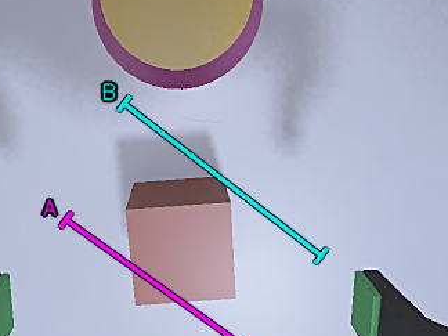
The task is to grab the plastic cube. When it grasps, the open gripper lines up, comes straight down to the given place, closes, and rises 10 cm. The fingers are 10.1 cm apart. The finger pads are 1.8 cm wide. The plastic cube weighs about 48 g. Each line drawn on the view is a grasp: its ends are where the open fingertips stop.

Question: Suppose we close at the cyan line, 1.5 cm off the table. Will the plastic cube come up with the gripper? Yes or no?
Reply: No
